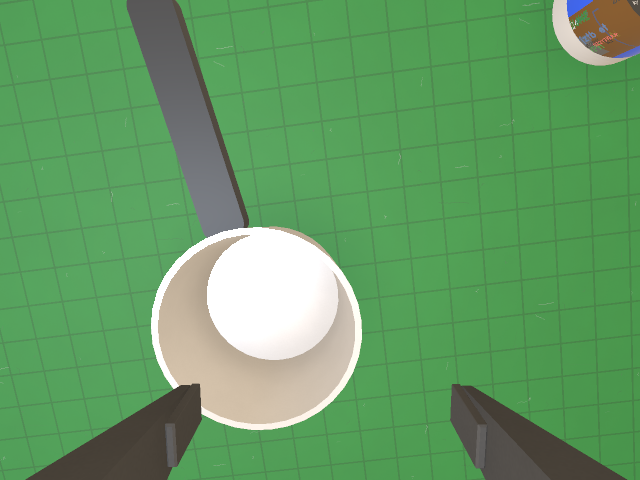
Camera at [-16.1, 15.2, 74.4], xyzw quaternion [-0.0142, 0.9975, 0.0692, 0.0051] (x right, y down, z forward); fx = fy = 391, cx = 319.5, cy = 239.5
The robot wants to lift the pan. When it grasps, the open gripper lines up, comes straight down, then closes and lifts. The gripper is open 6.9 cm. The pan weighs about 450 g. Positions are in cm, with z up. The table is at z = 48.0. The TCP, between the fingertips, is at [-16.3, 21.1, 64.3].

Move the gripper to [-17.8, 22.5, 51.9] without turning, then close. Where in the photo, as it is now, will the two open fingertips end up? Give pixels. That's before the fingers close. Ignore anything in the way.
[292, 309] and [408, 309]

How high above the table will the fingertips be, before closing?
3.9 cm

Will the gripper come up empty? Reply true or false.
false
